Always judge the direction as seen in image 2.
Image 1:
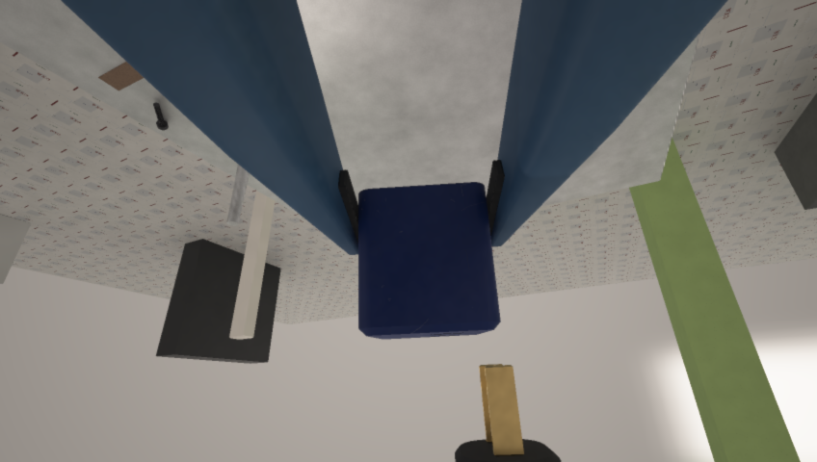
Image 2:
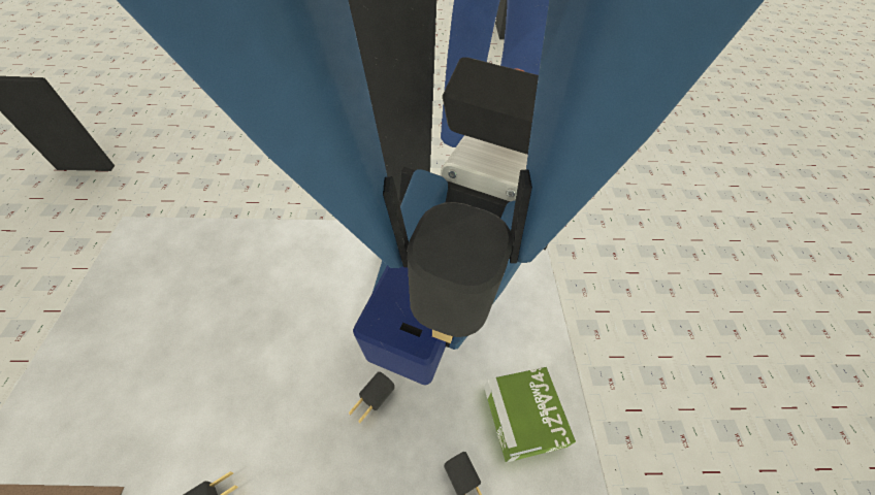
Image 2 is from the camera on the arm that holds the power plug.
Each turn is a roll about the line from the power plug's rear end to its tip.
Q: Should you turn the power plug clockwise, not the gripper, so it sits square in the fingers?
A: No
